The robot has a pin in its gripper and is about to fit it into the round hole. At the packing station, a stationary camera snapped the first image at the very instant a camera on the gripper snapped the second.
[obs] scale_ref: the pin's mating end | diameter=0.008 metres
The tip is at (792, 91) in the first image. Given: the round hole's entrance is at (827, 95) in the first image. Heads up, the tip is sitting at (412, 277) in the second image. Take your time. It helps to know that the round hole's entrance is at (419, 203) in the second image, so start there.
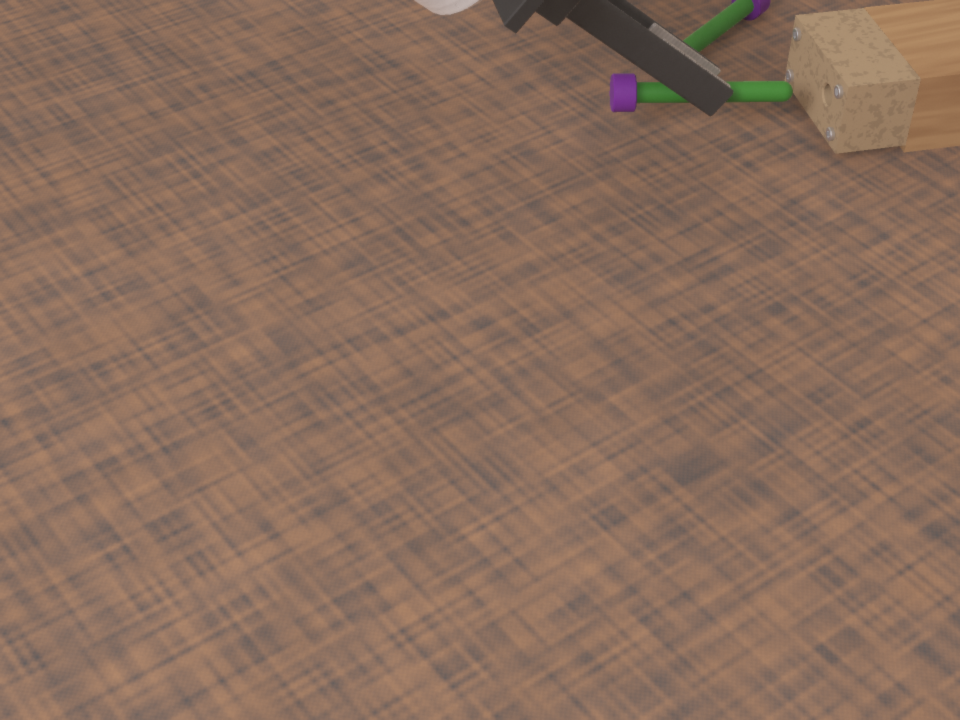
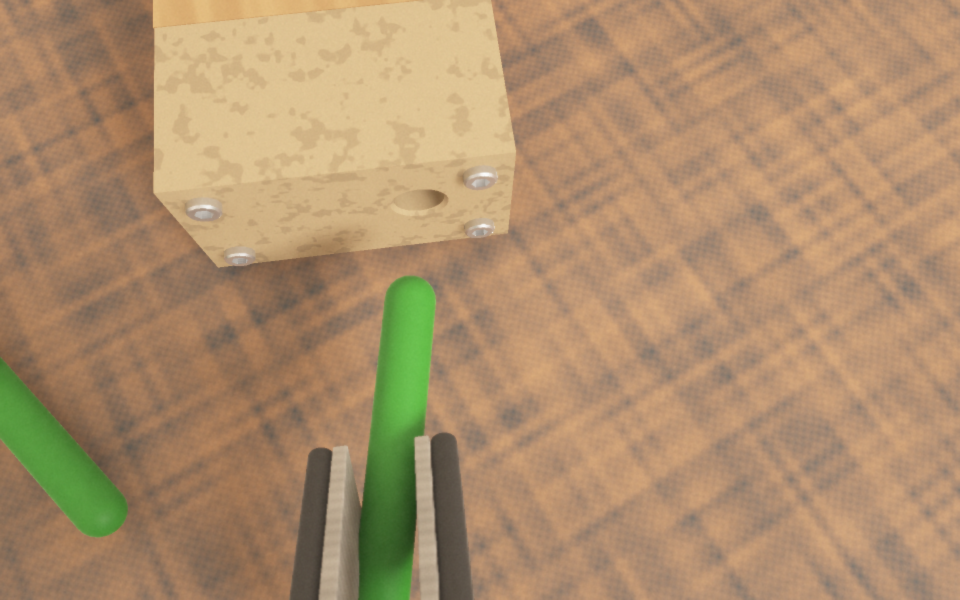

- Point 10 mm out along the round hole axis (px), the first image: (802, 97)
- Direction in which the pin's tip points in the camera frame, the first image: [1.00, -0.01, 0.04]
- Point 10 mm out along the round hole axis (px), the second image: (426, 258)
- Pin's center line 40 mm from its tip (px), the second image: (386, 543)
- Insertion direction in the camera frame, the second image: [-0.13, -0.94, 0.32]
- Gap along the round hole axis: 13.5 mm
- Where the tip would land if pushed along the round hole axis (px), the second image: (404, 199)
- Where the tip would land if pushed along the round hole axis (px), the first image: (825, 87)

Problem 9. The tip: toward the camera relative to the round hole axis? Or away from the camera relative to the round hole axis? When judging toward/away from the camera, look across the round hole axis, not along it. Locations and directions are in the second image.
Toward

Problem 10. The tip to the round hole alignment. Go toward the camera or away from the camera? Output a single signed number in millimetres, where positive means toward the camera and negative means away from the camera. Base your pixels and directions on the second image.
-1.8

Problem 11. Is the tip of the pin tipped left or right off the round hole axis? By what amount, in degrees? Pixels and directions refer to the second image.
Right, 11 degrees

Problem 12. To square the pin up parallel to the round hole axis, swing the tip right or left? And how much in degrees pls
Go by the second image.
Left, 11 degrees
